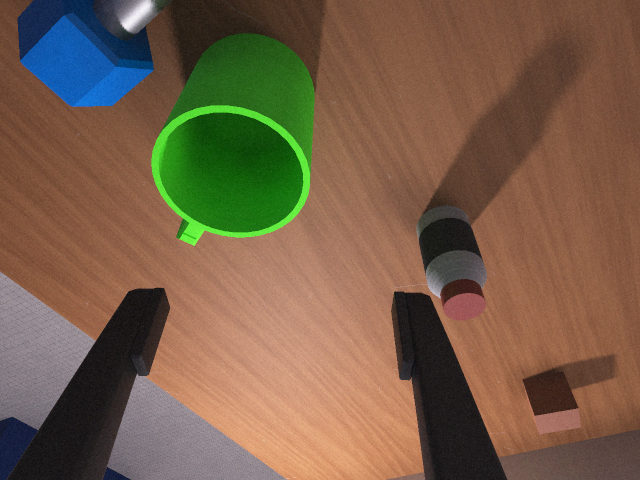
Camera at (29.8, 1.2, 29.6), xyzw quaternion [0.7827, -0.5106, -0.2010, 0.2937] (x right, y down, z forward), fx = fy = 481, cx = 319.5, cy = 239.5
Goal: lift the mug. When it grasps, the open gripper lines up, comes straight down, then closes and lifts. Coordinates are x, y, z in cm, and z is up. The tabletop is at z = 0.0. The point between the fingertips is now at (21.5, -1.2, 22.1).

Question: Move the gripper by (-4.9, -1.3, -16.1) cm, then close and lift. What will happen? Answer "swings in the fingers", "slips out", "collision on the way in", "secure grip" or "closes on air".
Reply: secure grip

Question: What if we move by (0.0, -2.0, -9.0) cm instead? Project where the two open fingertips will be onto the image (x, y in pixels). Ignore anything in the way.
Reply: (279, 135) and (416, 137)

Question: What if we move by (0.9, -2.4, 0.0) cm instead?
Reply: (277, 301) and (501, 304)
